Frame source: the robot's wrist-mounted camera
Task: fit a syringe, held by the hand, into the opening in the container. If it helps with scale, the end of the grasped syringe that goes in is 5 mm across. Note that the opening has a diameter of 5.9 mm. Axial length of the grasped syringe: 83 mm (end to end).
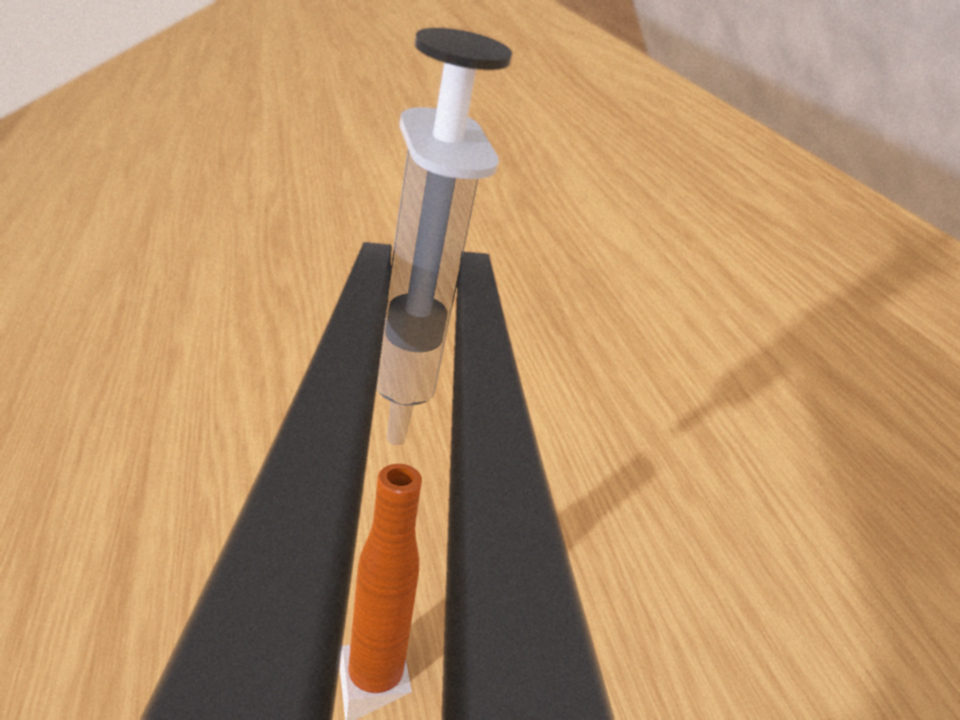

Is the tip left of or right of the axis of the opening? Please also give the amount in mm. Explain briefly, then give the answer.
Tip at (396, 438), opening at (400, 476)
Gap along the axis ≈ 8.4 mm
Pushed straight in, it lands at (392, 468)
Its miss has a component of 8.4 px left
Scale that way ≈ 4.54 px/mm
Offset = 8.4 / 4.54 = 1.9 mm
Final answer: left, 1.9 mm
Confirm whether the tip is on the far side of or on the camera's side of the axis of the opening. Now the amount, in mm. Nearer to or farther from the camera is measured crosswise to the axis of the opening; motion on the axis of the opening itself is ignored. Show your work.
Tip at (396, 438), opening at (400, 476)
Gap along the axis ≈ 8.4 mm
Pushed straight in, it lands at (392, 468)
Its miss has a component of 7.4 px away from the camera
Scale that way ≈ 2.99 px/mm
Offset = 7.4 / 2.99 = 2.5 mm
Final answer: far side, 2.5 mm
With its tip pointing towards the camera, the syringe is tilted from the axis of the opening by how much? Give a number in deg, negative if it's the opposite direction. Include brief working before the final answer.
If it were straight, the syringe would be seen about 52° from end-on
It's seen about 47° from end-on
Its back end leans 52 - 47 = 5° towards the camera, so its tip points away from the camera
Final answer: -5
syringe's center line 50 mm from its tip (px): (431, 235)
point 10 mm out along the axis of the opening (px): (404, 441)
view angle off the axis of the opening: 49°
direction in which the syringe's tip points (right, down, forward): [-0.19, 0.79, 0.59]
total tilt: 5°
